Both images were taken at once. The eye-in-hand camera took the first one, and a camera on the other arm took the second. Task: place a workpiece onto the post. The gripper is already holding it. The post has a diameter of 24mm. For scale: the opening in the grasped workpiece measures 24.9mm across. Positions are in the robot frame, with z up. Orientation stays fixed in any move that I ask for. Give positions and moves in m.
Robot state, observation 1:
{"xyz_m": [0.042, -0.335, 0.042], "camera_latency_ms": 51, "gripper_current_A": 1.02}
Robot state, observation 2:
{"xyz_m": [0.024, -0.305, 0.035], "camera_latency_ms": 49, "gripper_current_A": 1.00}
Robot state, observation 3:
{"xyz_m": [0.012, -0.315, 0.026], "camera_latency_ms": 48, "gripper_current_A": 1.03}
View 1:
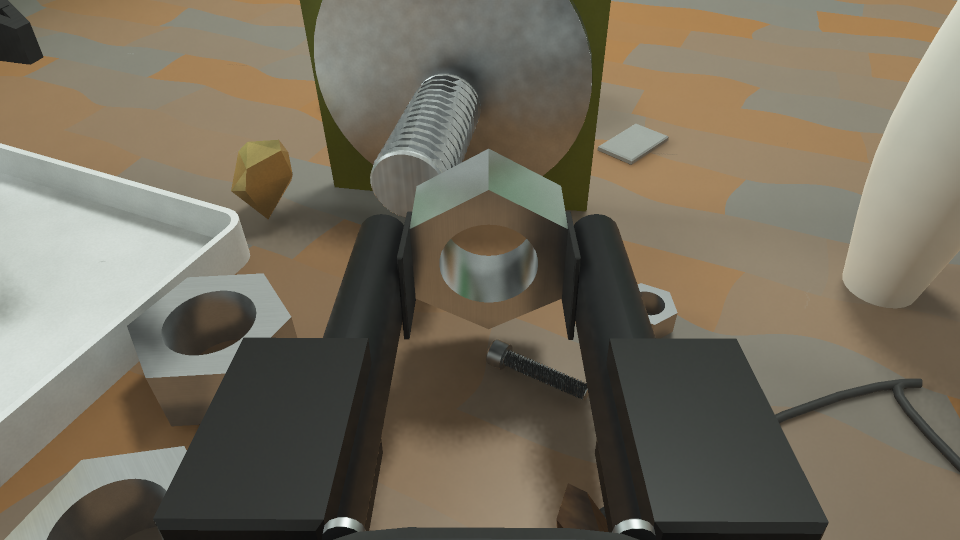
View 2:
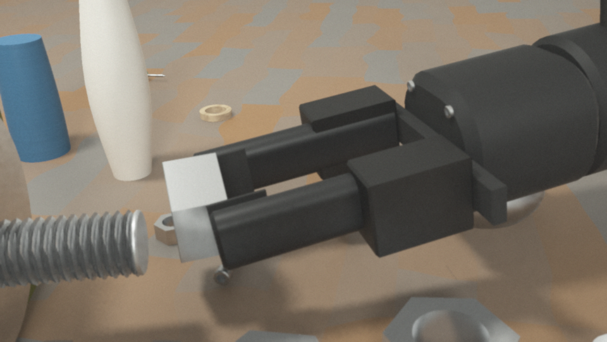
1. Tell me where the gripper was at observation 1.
[0.042, -0.335, 0.042]

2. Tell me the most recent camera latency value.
48 ms

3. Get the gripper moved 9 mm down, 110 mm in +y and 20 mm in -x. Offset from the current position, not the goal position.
[-0.020, 0.110, -0.009]
